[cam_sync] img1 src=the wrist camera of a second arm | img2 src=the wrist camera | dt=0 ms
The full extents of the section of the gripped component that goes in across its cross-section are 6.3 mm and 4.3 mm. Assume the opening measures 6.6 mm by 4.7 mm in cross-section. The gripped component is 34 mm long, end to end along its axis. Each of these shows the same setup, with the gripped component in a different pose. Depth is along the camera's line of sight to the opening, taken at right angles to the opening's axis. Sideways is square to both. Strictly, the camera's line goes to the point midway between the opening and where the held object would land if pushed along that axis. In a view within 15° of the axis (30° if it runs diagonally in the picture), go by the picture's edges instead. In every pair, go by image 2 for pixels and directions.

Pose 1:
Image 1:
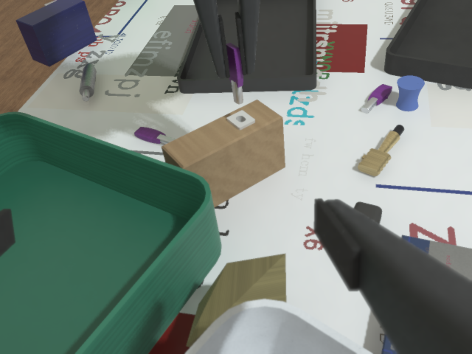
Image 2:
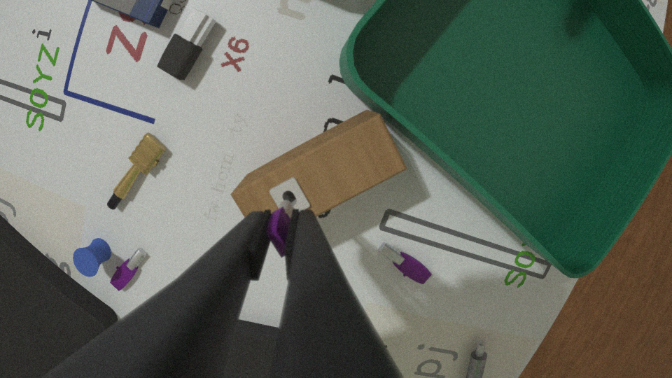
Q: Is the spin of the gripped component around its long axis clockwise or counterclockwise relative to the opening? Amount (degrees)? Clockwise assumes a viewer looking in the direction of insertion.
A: 0°
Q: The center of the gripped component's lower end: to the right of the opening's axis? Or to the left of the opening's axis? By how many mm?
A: 0 mm
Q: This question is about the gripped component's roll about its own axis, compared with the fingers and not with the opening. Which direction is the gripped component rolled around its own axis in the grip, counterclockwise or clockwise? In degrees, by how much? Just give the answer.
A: Counterclockwise, 27°
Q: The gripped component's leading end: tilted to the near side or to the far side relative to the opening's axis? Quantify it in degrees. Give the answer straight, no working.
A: 0°

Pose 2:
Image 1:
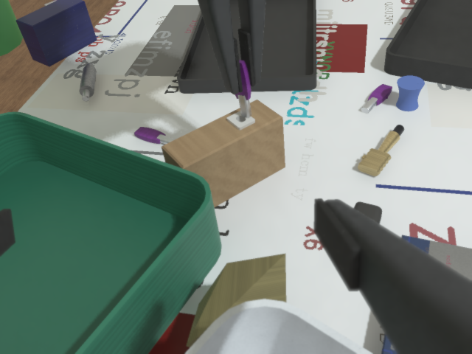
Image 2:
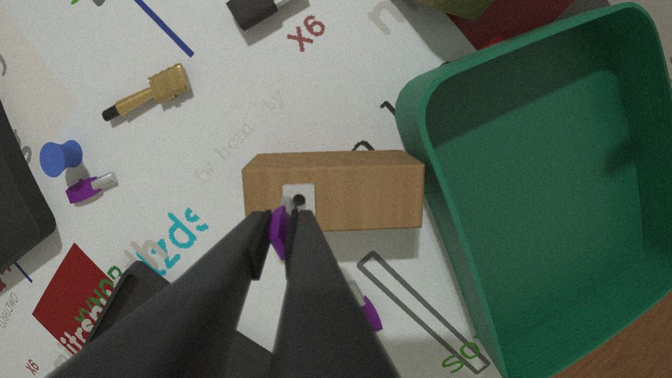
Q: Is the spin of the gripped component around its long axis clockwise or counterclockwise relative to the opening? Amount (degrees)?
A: Counterclockwise, 24°
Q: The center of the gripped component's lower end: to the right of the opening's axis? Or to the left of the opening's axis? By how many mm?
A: Left, 4 mm
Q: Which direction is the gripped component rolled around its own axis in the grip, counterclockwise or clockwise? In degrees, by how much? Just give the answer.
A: Counterclockwise, 24°
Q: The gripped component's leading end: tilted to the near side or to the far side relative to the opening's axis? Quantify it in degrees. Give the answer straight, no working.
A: Near side, 6°

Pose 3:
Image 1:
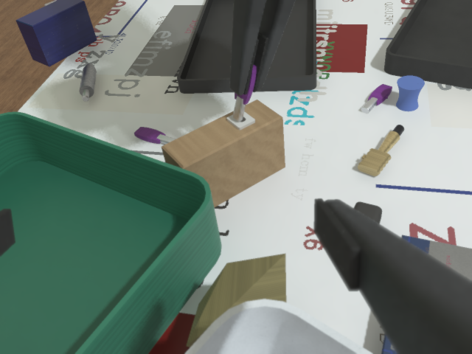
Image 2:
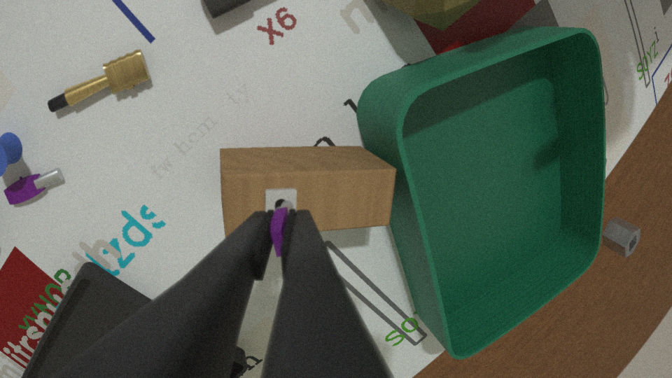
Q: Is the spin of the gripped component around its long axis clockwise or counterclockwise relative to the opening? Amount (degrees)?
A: Counterclockwise, 13°
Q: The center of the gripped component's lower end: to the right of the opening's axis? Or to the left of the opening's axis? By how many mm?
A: Right, 2 mm
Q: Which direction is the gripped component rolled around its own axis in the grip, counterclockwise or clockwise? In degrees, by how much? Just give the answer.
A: Counterclockwise, 9°
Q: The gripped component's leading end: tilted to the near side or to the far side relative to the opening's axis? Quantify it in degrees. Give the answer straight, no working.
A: Far side, 12°

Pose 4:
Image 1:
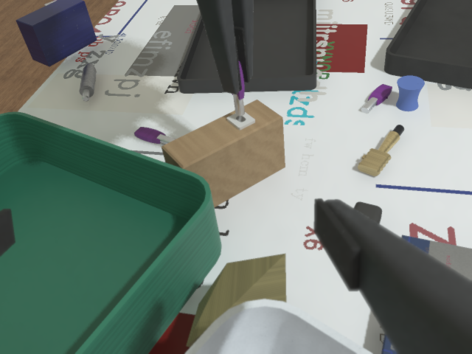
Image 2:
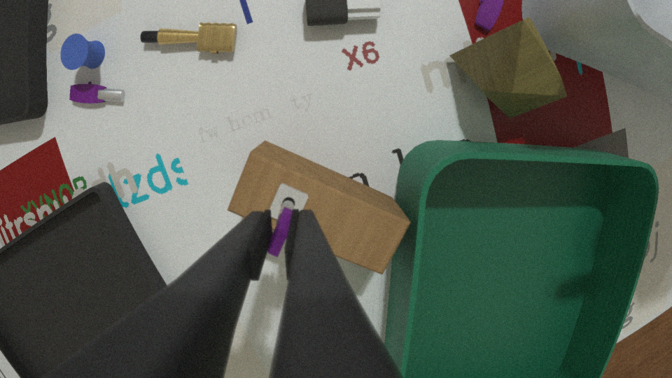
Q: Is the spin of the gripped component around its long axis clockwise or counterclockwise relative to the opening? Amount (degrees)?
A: 0°
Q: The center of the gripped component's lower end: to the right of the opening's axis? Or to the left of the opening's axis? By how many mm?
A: 0 mm
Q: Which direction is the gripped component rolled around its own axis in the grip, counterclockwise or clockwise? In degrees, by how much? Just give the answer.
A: Clockwise, 26°
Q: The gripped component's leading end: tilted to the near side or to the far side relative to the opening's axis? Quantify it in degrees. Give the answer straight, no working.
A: 0°

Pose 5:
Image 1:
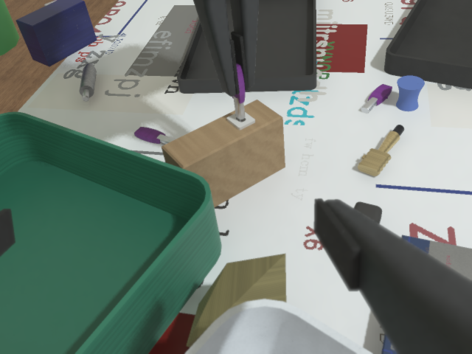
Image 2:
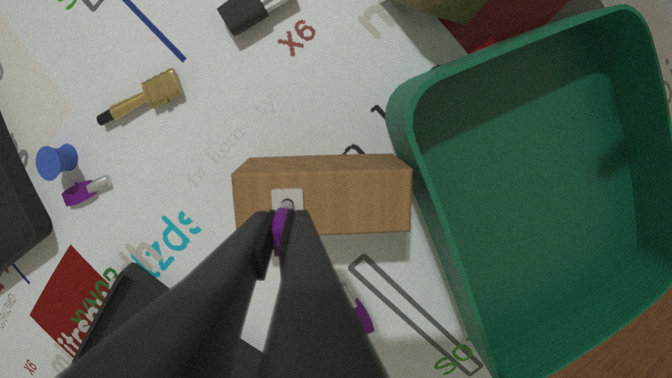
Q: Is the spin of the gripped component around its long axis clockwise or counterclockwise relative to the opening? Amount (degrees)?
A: 0°
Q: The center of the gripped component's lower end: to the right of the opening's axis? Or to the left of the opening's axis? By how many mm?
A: 0 mm
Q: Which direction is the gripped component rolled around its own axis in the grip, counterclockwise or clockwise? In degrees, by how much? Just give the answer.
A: 0°
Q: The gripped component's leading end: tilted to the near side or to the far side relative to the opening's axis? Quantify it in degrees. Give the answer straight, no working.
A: 0°

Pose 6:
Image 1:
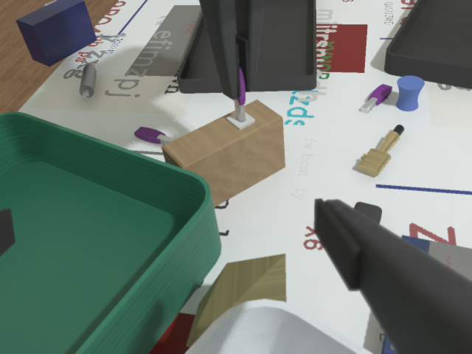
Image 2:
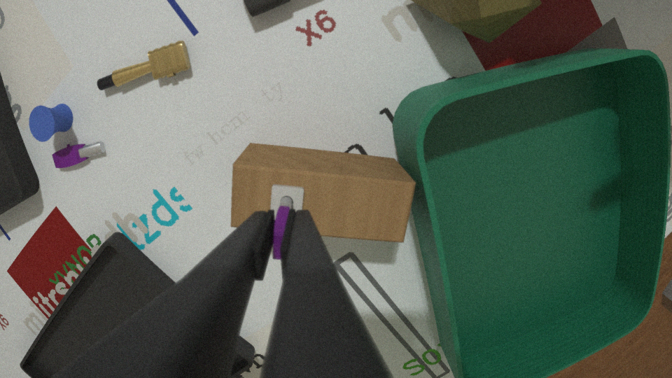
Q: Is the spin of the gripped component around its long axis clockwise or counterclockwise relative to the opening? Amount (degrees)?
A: 0°
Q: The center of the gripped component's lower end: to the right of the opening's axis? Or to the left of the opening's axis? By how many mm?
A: 0 mm
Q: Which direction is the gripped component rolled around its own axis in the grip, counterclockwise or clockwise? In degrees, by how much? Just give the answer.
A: Clockwise, 8°
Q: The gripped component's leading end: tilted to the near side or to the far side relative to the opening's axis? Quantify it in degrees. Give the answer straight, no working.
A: 0°
